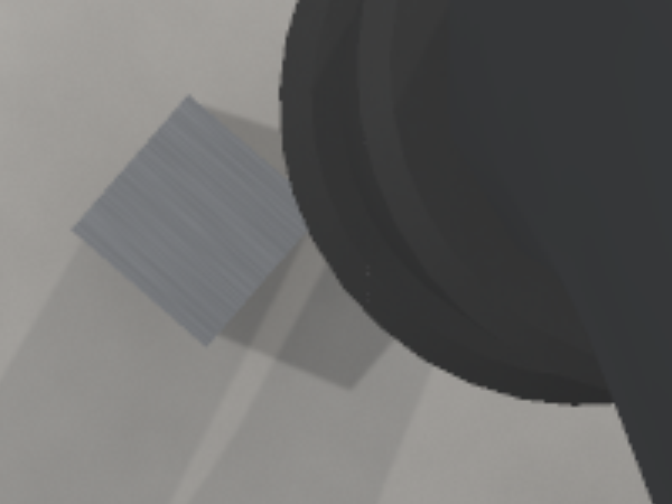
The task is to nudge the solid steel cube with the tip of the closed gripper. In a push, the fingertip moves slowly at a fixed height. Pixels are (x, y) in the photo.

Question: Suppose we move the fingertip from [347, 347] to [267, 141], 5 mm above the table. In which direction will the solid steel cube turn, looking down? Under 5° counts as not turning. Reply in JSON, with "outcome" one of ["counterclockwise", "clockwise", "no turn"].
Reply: {"outcome": "counterclockwise"}

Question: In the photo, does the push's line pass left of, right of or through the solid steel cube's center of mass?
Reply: Right of it

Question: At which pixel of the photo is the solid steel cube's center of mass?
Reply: [201, 219]

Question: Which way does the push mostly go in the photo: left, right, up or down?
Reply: up
